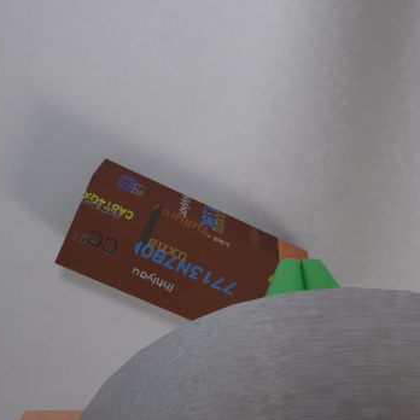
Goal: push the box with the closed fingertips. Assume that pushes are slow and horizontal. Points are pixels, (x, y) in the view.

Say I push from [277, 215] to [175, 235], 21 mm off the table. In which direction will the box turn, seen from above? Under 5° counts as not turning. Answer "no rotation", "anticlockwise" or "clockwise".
anticlockwise

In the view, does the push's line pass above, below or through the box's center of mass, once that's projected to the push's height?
Above it

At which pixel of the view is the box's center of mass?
[185, 257]

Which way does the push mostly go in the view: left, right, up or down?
left
